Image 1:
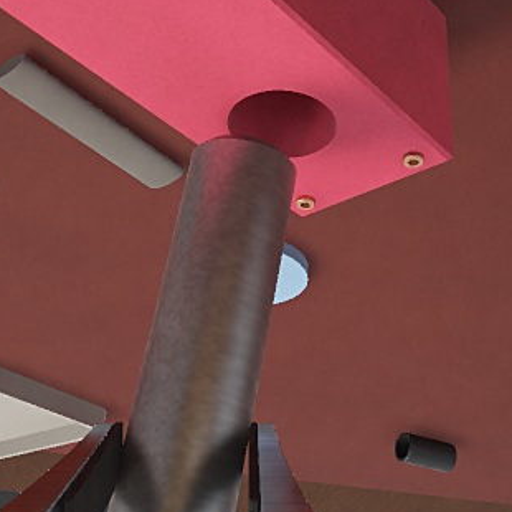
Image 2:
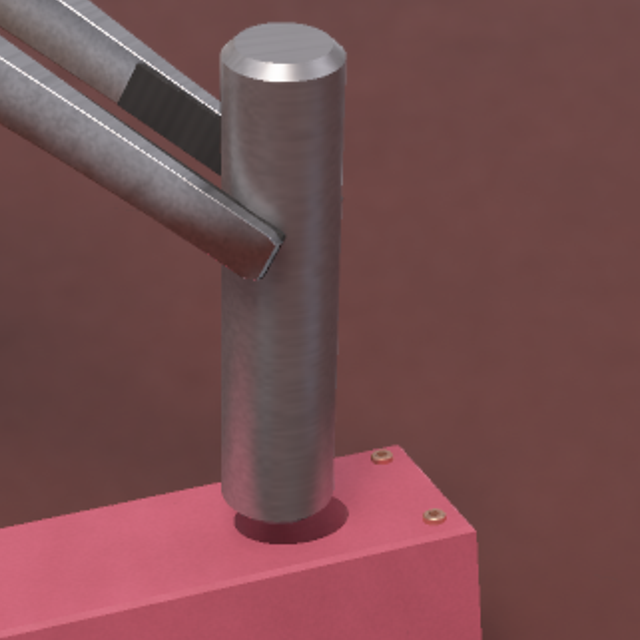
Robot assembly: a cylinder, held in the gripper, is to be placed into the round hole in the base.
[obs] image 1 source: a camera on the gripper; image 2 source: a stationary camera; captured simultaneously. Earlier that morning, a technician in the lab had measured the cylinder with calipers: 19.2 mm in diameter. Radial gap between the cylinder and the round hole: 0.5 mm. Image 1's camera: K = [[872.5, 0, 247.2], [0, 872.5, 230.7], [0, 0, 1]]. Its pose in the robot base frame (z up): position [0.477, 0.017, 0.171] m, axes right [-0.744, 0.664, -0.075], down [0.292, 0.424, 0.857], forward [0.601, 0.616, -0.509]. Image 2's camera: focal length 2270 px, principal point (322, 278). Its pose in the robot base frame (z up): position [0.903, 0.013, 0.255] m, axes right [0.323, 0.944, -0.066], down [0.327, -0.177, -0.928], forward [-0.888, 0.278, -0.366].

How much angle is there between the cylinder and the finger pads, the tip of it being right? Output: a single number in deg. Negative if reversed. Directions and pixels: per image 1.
11

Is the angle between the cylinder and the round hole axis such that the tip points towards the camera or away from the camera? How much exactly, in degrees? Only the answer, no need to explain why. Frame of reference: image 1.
8° towards

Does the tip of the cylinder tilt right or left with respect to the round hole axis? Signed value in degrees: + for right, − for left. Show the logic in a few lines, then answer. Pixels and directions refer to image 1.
Tip at (246, 155)
50 mm back along its center line: (188, 431)
If it were straight, that would be at (221, 425)
The difference has a component of 33.8 px left
At about 6.46 px/mm, that's 33.8 / 6.46 = 5.2 mm
Its tail end leans asin(5.2 / 50) = 6° that way, so its tip points right
Answer: 6
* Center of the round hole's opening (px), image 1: (281, 125)
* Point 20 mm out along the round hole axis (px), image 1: (275, 218)
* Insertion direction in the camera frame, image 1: [0.07, -0.86, 0.51]
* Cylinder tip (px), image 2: (277, 497)
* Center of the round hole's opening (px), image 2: (291, 517)
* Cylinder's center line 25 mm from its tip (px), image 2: (278, 375)
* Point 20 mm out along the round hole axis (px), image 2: (282, 413)
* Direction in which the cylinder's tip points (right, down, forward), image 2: [-0.02, 0.86, 0.51]
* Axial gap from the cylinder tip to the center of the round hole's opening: 6.8 mm
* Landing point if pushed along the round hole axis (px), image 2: (280, 533)
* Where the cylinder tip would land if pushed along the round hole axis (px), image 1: (249, 125)

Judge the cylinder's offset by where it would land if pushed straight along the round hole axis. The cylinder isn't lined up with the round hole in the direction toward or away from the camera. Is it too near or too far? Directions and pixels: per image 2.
Too near

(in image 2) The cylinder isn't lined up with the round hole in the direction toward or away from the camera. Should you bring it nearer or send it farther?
Farther
